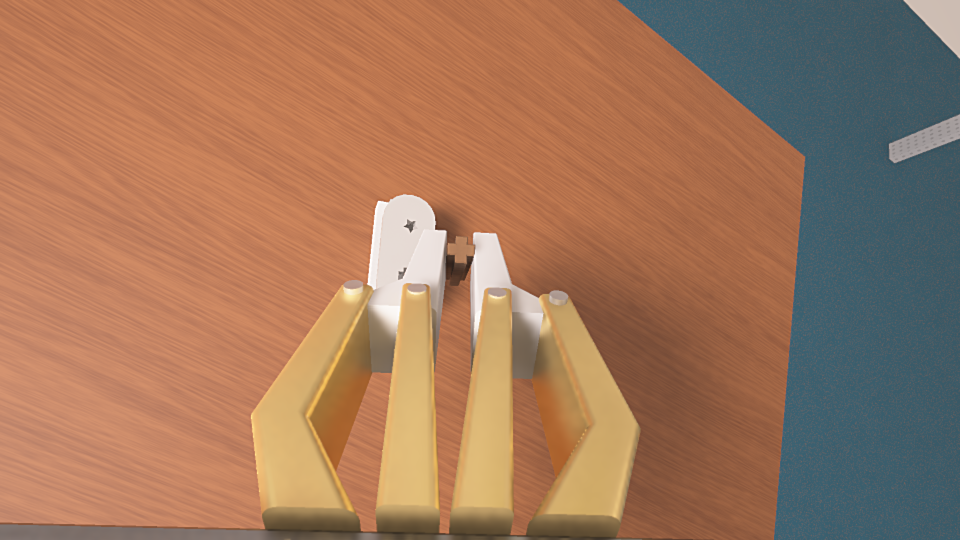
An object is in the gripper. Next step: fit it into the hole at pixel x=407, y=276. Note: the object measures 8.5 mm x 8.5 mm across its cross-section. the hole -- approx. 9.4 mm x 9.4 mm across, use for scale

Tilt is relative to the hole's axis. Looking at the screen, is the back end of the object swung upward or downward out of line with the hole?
downward
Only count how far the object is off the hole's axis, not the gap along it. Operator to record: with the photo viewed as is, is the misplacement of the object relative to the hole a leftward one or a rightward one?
Rightward
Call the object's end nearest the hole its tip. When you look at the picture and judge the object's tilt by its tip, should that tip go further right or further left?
The tip should go further left.
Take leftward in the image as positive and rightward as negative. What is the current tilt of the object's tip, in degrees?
-15.7°
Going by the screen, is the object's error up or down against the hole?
The error is down on the screen.
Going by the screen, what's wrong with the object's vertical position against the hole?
It's low
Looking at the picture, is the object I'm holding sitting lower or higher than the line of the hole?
lower
